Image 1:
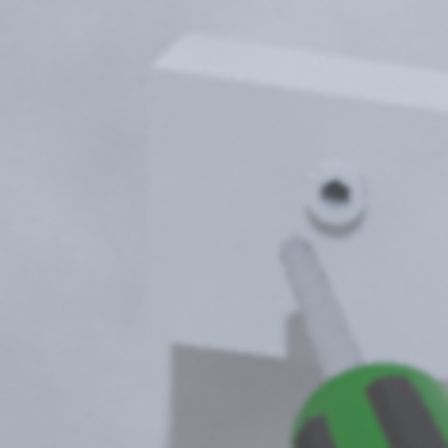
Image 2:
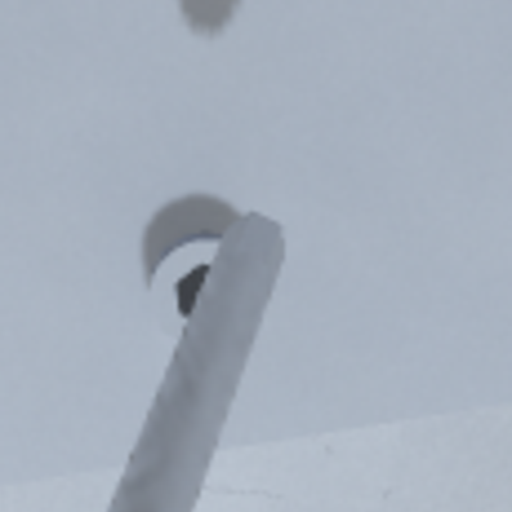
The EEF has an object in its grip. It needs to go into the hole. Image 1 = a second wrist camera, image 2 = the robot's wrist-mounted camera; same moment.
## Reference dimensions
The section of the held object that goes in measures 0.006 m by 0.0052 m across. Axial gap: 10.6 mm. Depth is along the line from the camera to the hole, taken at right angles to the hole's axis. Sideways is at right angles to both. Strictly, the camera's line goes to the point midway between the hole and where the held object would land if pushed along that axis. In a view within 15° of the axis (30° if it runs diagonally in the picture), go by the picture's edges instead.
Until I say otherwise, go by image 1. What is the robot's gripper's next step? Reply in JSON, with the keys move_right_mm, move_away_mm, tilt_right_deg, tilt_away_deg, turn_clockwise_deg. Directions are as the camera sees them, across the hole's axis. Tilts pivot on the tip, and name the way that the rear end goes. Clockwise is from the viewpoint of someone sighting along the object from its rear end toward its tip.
{"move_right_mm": 3.2, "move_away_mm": -8.6, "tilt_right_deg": -12, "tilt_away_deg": 9, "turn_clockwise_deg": -2}
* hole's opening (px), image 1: (335, 195)
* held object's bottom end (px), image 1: (295, 250)
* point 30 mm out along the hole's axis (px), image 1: (314, 253)
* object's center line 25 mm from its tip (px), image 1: (314, 294)
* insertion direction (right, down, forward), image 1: [0.00, -0.44, 0.90]
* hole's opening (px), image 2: (205, 294)
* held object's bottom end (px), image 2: (256, 239)
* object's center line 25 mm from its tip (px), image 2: (211, 354)
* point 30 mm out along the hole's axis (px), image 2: (227, 391)
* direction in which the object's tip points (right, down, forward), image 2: [0.23, -0.55, 0.80]
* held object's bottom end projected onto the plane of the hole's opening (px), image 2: (247, 211)
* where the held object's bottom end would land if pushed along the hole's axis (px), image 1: (303, 230)
